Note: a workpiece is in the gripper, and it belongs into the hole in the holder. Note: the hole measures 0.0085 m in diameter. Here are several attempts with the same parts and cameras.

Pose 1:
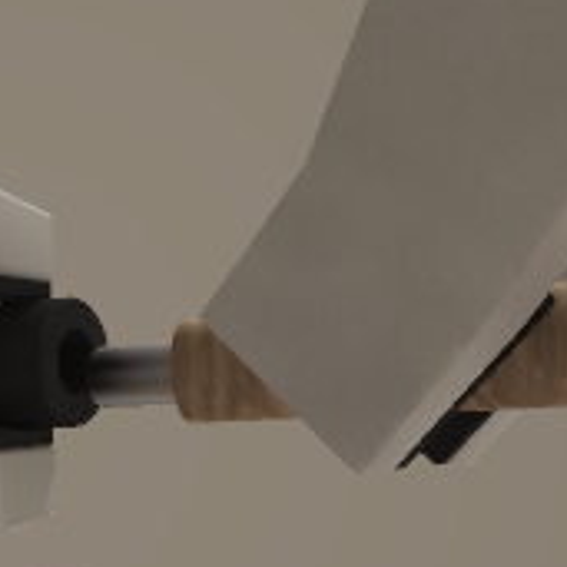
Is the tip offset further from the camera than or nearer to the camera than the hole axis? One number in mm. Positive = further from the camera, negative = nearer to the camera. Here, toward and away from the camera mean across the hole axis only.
1
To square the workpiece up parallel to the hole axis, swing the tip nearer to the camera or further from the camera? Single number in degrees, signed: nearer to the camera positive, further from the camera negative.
2
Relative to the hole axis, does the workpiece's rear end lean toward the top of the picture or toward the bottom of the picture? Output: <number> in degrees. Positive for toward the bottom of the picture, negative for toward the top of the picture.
-2
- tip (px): [102, 377]
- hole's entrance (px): [76, 362]
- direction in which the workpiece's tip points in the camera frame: [-0.76, 0.05, 0.65]
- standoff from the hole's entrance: 3 mm

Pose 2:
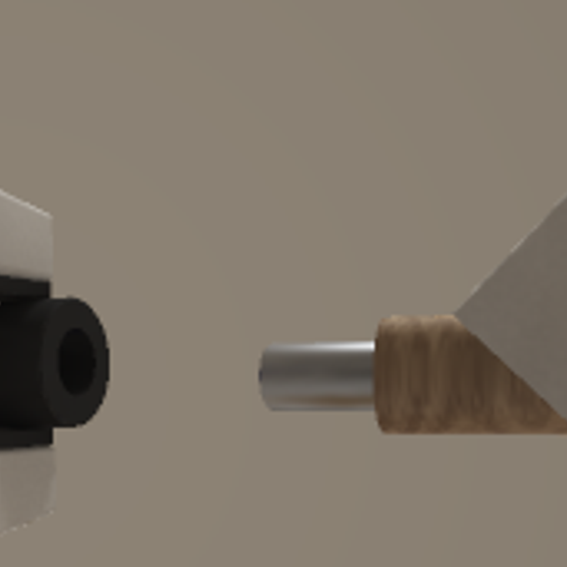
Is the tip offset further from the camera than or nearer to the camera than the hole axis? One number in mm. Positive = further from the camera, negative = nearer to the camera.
-1
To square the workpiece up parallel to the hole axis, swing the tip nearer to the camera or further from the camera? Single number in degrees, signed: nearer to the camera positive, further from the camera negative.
-5
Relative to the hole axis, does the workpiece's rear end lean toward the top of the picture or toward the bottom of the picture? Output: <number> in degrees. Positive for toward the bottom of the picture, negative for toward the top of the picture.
1
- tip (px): [270, 377]
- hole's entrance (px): [76, 362]
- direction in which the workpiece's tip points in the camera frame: [-0.84, 0.01, 0.54]
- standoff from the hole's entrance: 26 mm

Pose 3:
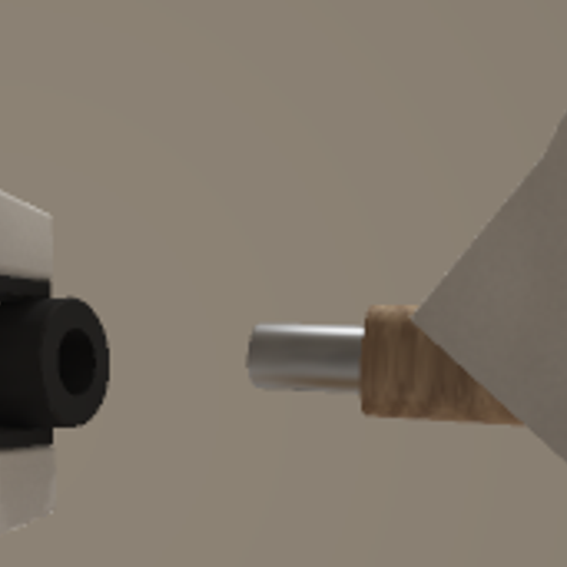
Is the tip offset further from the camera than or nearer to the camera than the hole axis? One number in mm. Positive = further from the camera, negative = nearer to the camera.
1
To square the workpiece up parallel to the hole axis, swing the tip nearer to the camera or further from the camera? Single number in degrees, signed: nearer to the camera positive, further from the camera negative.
-9
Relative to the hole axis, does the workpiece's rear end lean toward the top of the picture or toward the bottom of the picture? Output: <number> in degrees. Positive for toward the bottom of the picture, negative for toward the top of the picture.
5
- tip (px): [256, 355]
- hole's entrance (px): [76, 362]
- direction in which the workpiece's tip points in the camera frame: [-0.88, -0.06, 0.48]
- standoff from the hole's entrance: 24 mm

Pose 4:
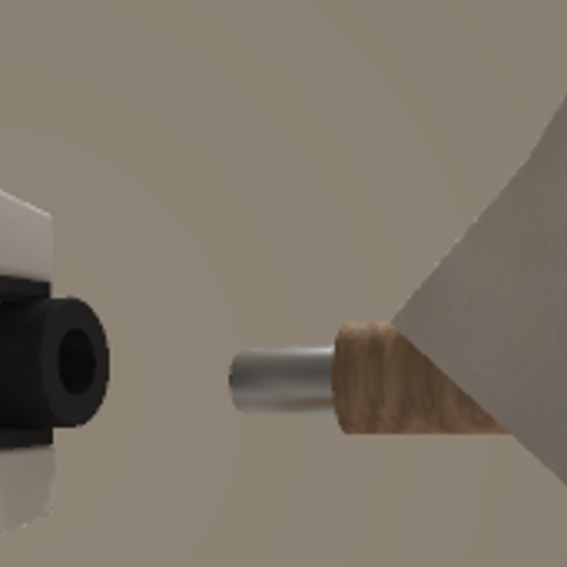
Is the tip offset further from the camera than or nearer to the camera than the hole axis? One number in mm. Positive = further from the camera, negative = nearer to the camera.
3
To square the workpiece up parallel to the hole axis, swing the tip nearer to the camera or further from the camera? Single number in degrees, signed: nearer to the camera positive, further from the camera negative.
0
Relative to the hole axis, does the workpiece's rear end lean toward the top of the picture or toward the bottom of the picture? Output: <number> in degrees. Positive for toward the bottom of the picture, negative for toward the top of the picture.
0
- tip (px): [243, 381]
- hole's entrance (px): [76, 362]
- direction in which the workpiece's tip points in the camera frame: [-0.79, 0.02, 0.61]
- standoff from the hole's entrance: 21 mm

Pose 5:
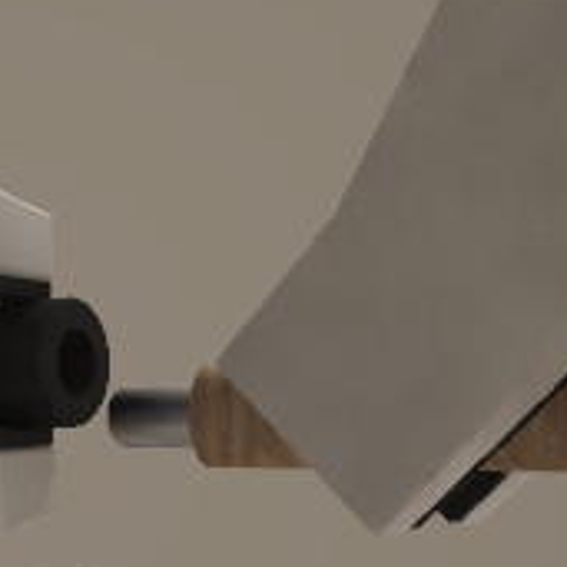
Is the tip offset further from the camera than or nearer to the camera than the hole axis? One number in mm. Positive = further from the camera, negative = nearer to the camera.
3
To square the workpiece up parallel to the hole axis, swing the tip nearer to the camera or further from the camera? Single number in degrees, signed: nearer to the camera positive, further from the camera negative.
6
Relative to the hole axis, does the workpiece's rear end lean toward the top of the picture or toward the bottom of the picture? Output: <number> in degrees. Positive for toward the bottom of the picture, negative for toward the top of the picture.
-1
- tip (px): [124, 417]
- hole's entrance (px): [76, 362]
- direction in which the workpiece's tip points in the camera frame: [-0.72, 0.03, 0.69]
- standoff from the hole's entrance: 5 mm

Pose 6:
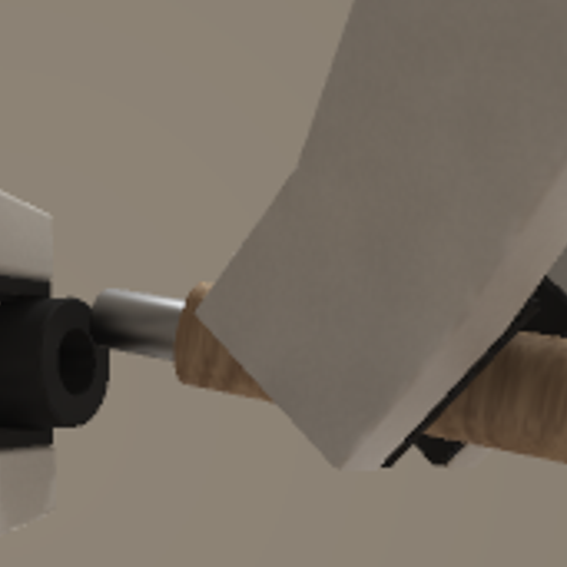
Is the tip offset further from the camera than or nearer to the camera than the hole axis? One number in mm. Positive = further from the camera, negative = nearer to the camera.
3
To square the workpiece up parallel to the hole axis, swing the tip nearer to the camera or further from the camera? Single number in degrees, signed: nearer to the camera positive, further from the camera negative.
0
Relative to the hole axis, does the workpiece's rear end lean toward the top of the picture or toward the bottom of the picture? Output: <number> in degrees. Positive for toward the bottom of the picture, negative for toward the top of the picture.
12
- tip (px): [104, 317]
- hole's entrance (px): [76, 362]
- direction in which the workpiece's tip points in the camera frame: [-0.78, -0.19, 0.59]
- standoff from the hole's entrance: 3 mm
